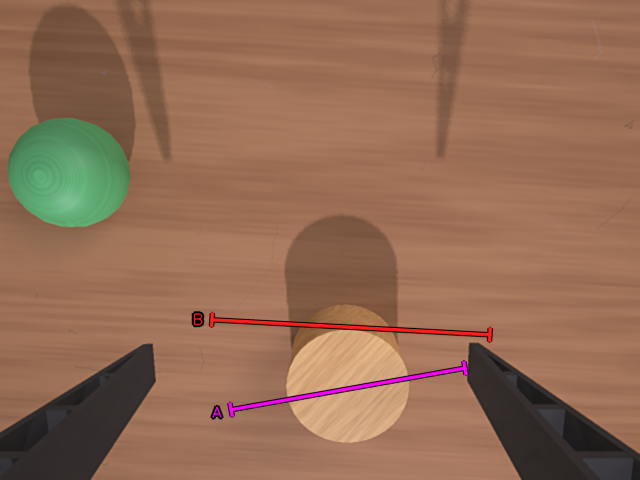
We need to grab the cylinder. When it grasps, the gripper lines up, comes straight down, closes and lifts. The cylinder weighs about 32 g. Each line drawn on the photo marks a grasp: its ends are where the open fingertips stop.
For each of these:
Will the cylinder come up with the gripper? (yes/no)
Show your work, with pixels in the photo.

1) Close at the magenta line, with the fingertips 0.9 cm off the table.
Open fingertips: (231, 409) and (464, 368)
Way in: clear.
The fingers overlap it by 2.1 cm from their tips.
Width at the pads: 4.6 cm
Once gripped, the pads press on it about 10° from head-on.
Weight: about 32 g
Center of mass: (346, 370), 1.2 cm horizontally from the middle of where it's gripped
The pads can hold that.
Answer: yes
